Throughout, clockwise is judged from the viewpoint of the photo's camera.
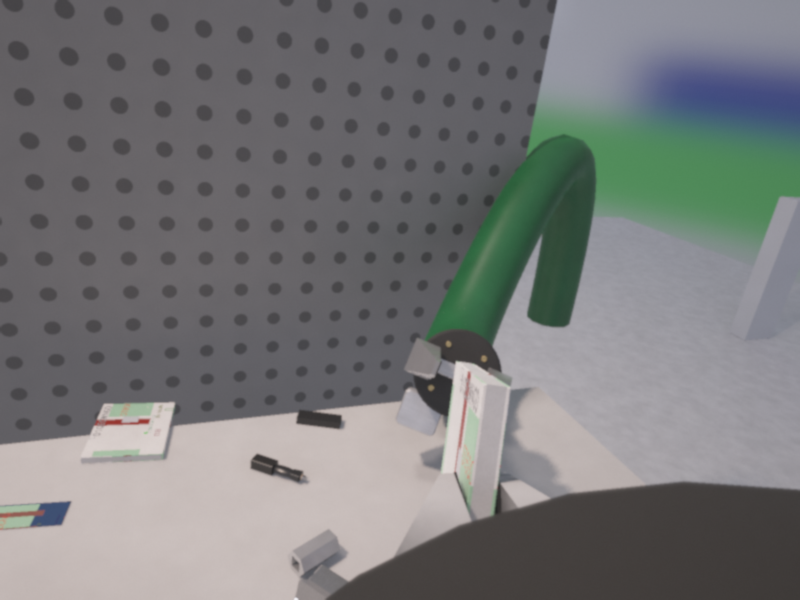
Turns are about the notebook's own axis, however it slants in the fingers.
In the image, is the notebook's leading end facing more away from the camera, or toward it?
Away

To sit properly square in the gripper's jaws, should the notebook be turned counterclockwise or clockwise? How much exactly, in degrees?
Counterclockwise, 9°
